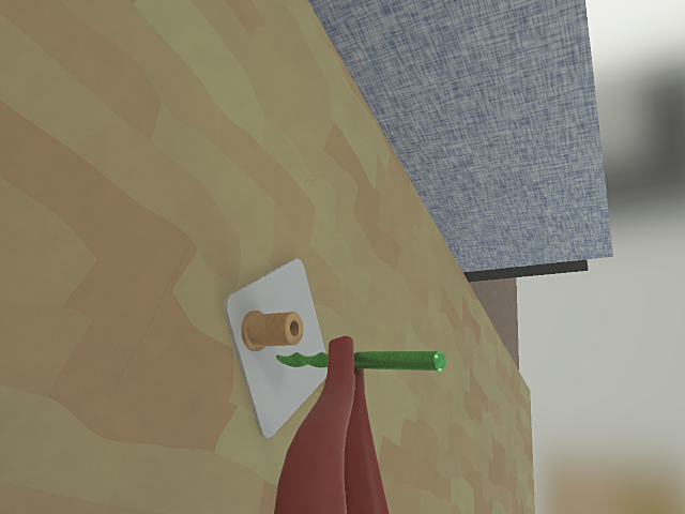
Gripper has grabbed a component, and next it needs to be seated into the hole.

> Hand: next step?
Tilt the component's tail end 17.9 degrees away from the camera, pivoting on its leading end. Shift the component 13 mm up in the image and 17 mm away from the camera. Then slide it straight in.
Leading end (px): (281, 359)
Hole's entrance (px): (294, 328)
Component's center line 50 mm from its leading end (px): (367, 360)
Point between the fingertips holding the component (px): (346, 352)
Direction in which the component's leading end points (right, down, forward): [-0.70, 0.14, 0.70]
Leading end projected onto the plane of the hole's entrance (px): (273, 359)
